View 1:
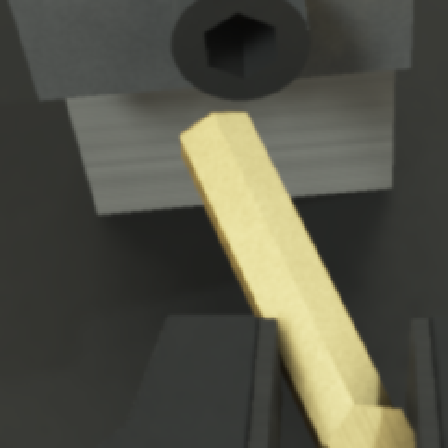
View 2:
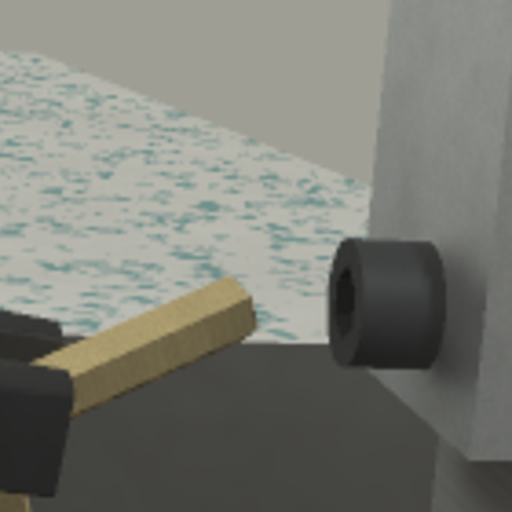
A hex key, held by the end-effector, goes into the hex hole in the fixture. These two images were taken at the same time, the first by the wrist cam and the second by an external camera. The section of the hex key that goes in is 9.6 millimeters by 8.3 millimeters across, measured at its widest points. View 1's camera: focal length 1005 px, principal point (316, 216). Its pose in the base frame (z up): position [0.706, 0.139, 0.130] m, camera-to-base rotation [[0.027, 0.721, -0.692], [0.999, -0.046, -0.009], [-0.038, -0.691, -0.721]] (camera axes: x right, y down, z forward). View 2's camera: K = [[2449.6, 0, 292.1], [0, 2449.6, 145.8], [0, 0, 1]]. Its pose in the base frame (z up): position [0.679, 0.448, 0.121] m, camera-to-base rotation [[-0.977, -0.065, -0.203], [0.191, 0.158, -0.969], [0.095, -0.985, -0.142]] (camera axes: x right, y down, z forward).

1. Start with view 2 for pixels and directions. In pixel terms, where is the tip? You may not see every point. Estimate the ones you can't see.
(240, 305)
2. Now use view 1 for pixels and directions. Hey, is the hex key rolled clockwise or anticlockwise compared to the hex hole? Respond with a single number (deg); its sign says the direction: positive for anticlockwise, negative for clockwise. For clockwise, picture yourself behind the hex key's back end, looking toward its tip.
-1
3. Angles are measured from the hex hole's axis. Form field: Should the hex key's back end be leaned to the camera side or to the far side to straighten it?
The back end should be leaned 19° to the camera side.
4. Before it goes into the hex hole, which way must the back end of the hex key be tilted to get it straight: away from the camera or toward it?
The back end must be tilted 19° toward the camera.
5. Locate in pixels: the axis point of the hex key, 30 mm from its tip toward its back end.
(319, 354)
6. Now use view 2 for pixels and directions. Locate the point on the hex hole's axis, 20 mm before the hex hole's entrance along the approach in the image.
(201, 297)
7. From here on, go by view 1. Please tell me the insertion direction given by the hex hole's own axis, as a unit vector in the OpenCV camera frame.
[-0.09, -0.72, 0.69]
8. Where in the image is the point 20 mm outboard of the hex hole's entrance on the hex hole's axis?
(247, 153)
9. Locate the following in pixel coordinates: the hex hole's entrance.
(241, 46)
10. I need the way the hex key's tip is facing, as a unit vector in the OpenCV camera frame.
[-0.42, -0.83, 0.36]
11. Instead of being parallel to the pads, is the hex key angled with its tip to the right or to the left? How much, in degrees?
Left, 26 degrees
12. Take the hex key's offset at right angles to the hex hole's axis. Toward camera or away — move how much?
2.2 mm toward the camera.
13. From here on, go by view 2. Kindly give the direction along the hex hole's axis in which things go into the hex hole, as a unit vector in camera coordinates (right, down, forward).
[0.96, 0.05, 0.26]
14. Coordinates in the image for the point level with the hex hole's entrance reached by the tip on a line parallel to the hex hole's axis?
(335, 309)
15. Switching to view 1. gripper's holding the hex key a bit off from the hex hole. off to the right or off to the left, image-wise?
to the left
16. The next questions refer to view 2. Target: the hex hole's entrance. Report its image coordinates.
(344, 302)
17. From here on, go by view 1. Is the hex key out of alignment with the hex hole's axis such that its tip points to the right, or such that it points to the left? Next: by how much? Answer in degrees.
Left, 21 degrees
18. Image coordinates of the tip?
(212, 131)
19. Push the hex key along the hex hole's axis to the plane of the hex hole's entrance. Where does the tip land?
(210, 61)
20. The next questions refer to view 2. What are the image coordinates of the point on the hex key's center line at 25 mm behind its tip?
(86, 375)
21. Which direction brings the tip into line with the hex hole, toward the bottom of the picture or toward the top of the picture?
Up
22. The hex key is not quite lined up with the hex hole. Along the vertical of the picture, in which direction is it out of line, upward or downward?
Downward
